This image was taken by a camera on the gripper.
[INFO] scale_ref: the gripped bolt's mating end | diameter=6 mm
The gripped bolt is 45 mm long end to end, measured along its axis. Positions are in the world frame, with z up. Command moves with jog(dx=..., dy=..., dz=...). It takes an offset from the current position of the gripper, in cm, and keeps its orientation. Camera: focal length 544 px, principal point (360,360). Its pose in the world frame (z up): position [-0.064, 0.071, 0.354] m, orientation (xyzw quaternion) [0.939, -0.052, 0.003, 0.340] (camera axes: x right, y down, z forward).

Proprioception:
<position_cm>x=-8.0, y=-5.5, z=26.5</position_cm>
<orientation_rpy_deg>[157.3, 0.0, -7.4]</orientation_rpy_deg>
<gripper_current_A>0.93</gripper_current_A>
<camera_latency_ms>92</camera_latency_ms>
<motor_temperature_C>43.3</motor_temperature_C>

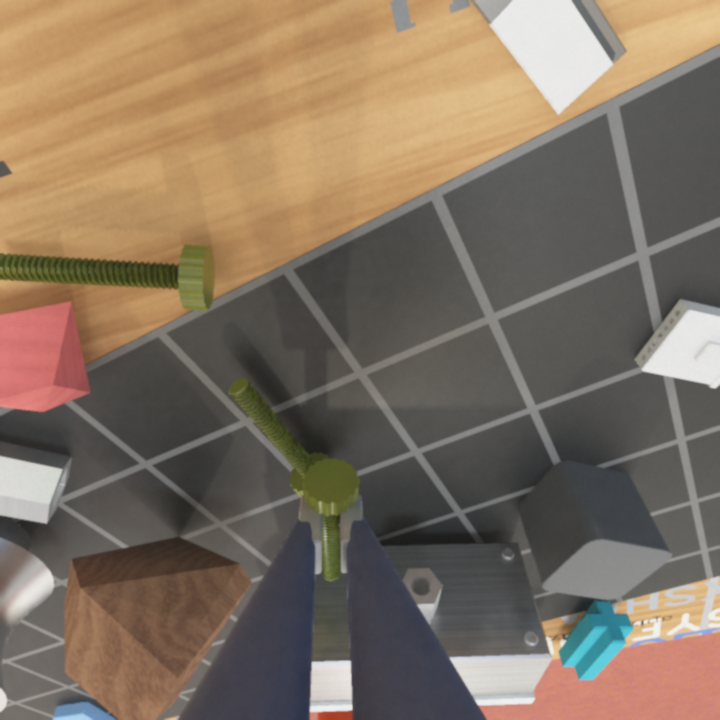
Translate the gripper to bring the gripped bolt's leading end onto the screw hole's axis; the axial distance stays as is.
jog(dx=2.8, dy=-0.3, dz=0.1)

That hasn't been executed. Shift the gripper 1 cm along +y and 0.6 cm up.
jog(dx=0.0, dy=1.0, dz=0.6)
